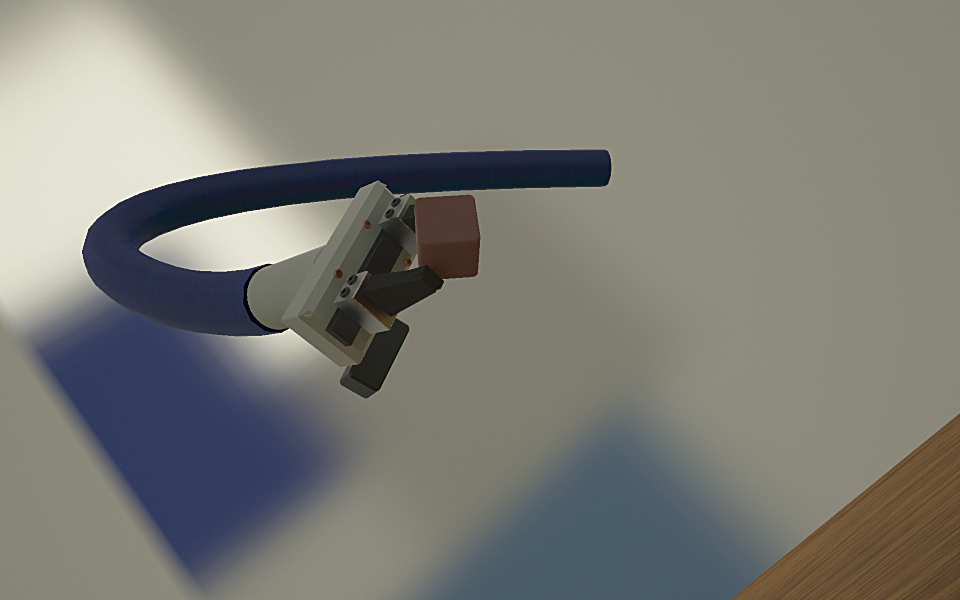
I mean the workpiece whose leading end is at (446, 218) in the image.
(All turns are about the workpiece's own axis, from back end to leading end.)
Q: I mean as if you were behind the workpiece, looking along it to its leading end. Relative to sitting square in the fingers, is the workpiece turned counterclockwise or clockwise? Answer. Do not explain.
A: Clockwise
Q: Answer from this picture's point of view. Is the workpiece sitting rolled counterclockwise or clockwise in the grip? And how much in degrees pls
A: 27 degrees counterclockwise
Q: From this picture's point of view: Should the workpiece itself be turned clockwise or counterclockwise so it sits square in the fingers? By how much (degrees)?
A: 27 degrees clockwise
